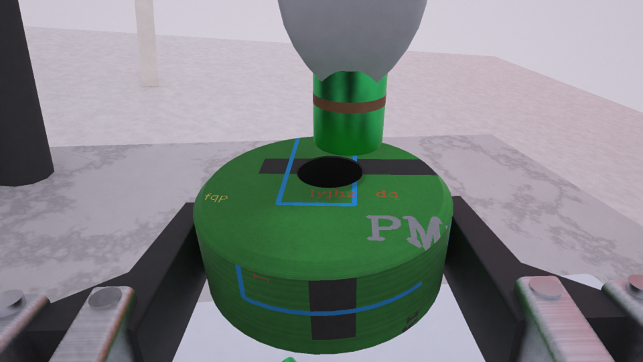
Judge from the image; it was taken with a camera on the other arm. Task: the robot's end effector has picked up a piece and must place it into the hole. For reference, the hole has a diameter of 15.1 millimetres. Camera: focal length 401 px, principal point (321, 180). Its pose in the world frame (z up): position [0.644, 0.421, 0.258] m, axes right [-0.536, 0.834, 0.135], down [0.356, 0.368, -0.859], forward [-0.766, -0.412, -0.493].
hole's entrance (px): (330, 170)

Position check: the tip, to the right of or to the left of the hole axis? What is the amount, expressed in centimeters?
0.4 cm right

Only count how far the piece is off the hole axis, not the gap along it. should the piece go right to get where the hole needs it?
no
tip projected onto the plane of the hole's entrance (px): (347, 175)

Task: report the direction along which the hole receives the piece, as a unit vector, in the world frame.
[-0.09, 0.14, -0.99]

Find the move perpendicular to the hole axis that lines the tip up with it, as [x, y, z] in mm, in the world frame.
[0.1, -4.6, -0.7]
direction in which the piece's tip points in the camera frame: [0.00, 0.87, 0.48]

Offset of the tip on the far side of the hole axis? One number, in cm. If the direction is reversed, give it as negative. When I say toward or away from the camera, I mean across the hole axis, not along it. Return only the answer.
-0.2

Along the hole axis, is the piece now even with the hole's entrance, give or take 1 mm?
no
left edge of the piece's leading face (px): (315, 141)
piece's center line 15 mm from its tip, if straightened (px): (347, 72)
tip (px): (347, 141)
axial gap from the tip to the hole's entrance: 0.8 cm
